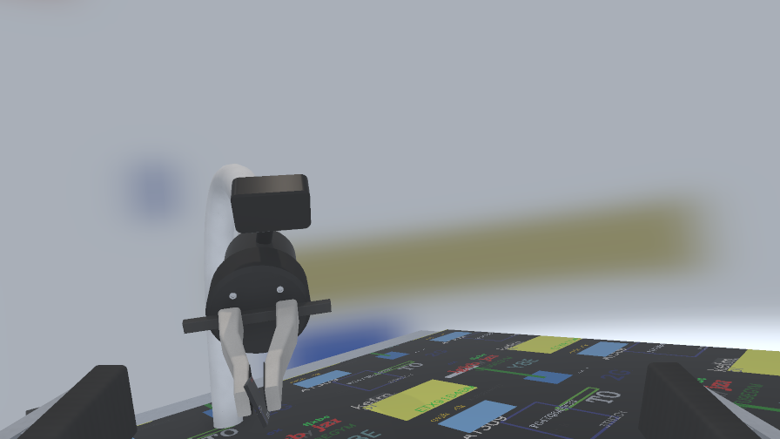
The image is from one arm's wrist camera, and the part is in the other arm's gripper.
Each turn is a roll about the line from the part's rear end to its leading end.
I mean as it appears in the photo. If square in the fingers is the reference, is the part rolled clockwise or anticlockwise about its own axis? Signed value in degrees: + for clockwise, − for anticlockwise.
-20.5
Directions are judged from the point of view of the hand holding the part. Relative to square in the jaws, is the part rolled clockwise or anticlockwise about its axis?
clockwise
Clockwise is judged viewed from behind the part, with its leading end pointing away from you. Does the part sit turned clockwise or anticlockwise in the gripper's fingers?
clockwise
